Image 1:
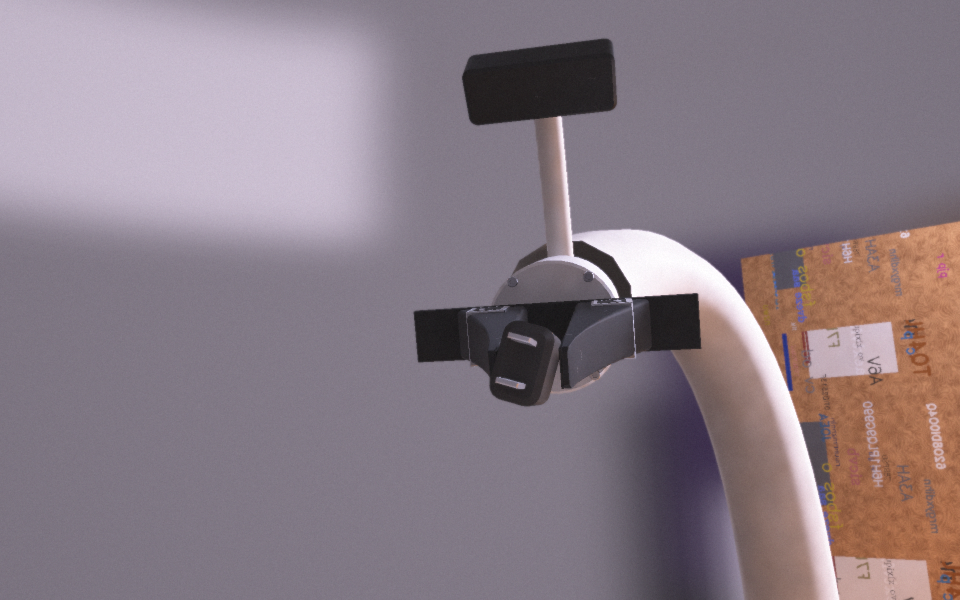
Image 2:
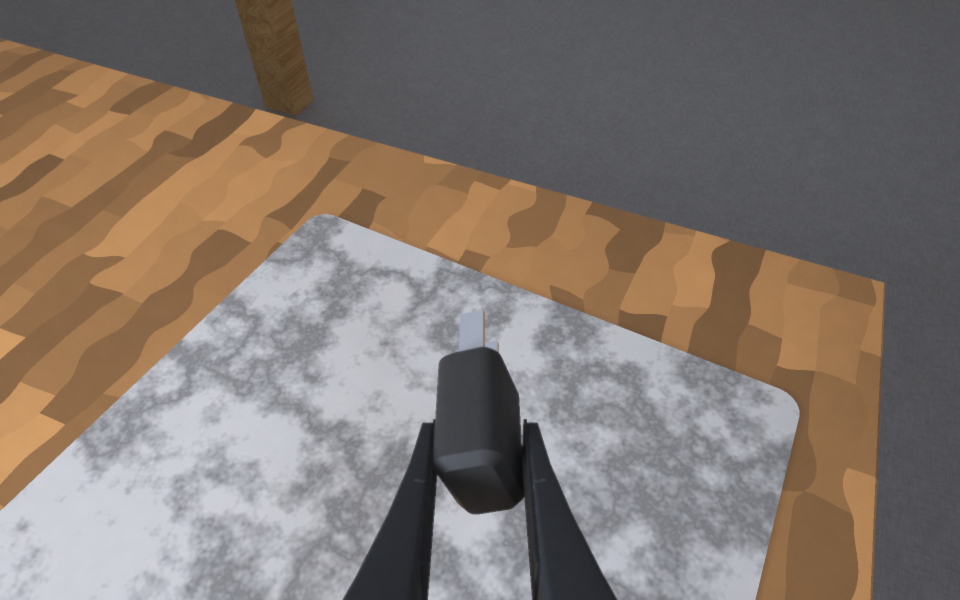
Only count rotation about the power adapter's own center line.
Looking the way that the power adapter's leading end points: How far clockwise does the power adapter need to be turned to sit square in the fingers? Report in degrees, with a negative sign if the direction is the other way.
18

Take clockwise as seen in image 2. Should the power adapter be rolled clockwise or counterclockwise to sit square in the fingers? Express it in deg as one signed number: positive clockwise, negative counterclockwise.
18

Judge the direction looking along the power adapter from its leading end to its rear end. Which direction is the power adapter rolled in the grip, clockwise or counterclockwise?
clockwise

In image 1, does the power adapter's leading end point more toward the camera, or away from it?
toward

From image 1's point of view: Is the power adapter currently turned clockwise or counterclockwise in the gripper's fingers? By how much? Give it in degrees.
18° clockwise
